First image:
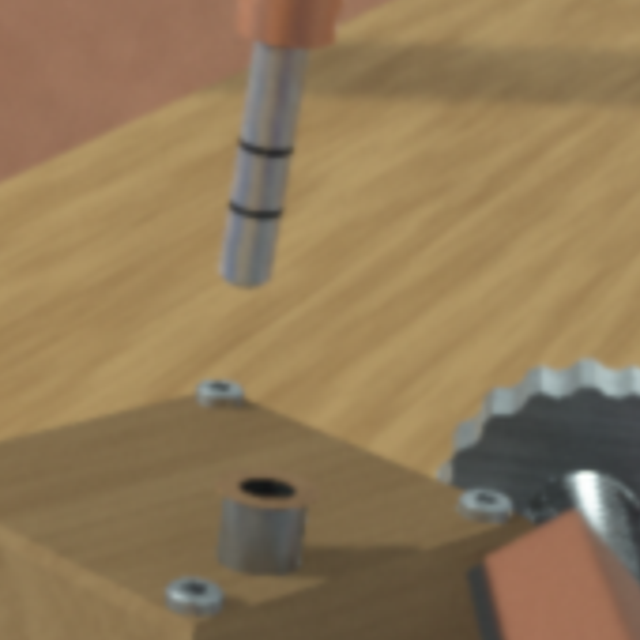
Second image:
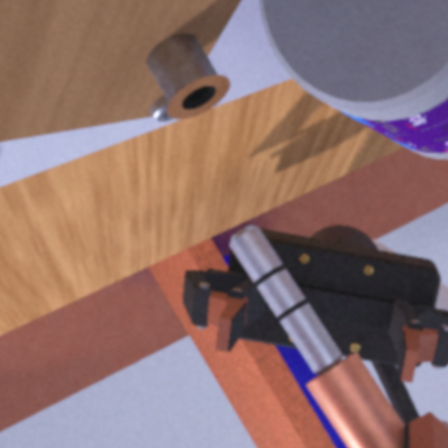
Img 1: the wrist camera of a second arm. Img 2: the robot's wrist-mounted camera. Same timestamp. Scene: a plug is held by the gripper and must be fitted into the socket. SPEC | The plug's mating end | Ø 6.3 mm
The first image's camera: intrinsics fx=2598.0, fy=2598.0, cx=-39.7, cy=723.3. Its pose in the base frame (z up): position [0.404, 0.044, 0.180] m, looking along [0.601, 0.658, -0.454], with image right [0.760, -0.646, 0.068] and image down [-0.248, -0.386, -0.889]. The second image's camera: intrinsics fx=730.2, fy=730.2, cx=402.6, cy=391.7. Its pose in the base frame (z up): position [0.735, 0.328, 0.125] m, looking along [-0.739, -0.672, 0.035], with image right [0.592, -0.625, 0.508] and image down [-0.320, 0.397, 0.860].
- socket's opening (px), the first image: [267, 488]
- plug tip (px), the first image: [243, 281]
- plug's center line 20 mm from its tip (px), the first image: [270, 118]
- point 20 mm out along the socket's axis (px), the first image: [287, 332]
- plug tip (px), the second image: [241, 232]
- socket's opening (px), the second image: [198, 97]
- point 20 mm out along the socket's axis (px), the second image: [254, 191]
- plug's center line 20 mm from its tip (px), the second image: [301, 323]
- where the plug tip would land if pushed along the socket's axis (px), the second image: [170, 112]
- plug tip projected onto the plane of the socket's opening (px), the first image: [219, 481]
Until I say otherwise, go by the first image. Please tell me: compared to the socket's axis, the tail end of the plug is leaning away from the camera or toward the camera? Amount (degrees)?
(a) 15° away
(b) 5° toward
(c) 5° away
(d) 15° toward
b
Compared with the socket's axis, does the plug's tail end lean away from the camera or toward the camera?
toward
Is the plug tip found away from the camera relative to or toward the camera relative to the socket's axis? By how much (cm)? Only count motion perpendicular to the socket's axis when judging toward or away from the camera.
away, 0.08 cm
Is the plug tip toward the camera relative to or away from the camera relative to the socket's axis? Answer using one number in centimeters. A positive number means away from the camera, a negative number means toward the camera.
0.08
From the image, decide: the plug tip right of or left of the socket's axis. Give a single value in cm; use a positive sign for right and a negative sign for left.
-0.59
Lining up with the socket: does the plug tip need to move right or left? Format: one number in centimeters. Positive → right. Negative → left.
0.59
